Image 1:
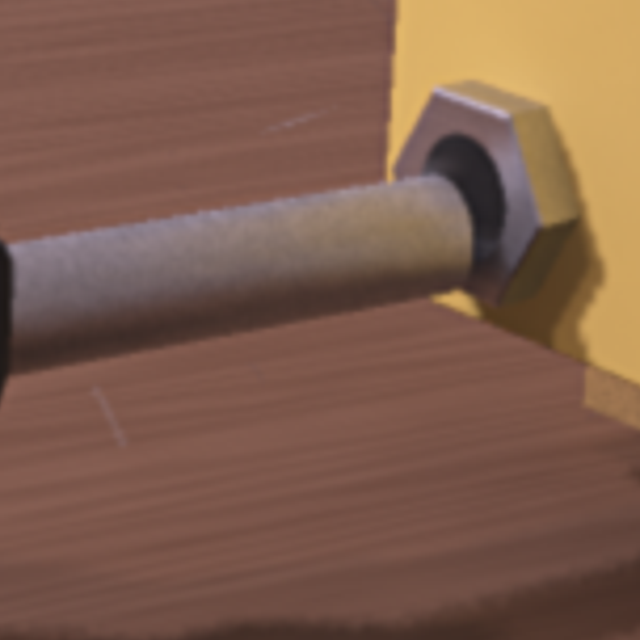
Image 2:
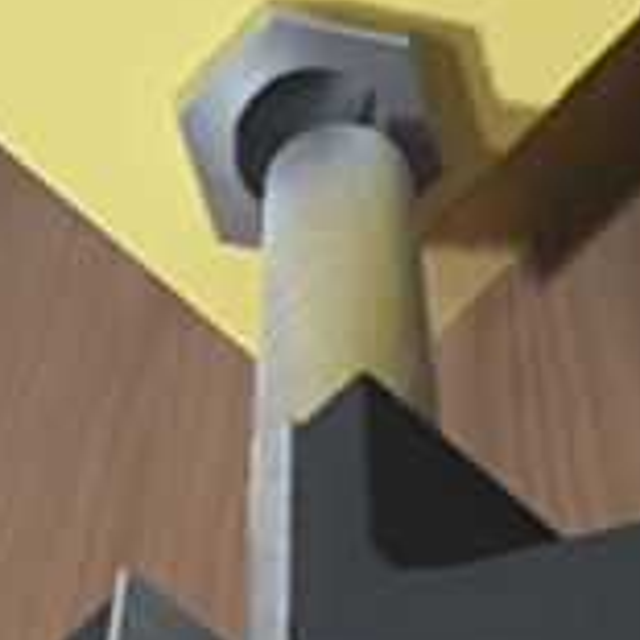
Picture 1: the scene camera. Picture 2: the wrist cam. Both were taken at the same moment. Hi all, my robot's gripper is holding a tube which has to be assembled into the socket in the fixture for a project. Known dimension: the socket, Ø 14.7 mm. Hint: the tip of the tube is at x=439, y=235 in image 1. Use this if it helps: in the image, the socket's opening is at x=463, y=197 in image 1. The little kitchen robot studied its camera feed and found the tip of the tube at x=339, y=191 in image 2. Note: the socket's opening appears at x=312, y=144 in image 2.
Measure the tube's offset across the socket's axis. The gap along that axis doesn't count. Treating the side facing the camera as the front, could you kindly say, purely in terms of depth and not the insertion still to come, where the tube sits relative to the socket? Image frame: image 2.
Behind it
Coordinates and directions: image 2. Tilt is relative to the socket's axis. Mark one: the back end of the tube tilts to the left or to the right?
left
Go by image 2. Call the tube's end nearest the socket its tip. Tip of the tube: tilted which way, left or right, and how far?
7° to the right
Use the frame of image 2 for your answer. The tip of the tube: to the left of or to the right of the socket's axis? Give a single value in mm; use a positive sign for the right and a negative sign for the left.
1
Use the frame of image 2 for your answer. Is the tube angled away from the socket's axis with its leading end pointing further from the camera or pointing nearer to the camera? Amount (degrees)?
4 degrees nearer
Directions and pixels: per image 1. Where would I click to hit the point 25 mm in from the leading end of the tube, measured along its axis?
x=244, y=269
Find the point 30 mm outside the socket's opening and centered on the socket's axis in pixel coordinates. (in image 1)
x=249, y=247
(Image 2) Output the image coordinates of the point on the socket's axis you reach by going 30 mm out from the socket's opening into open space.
x=349, y=274
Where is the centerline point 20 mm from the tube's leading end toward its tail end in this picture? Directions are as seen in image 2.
x=343, y=301
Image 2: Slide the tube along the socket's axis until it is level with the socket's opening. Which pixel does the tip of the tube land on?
x=337, y=183
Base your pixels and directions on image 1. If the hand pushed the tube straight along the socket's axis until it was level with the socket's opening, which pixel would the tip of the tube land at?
x=453, y=231
